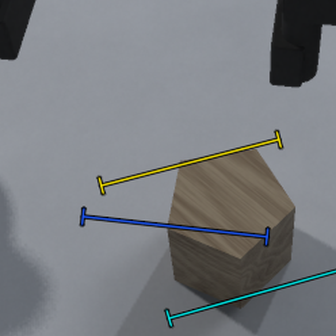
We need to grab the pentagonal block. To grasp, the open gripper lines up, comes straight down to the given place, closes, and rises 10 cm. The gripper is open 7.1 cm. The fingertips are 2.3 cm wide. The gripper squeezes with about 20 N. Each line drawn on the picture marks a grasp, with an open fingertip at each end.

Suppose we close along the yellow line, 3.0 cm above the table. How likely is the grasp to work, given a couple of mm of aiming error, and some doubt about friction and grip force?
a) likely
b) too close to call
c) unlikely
a
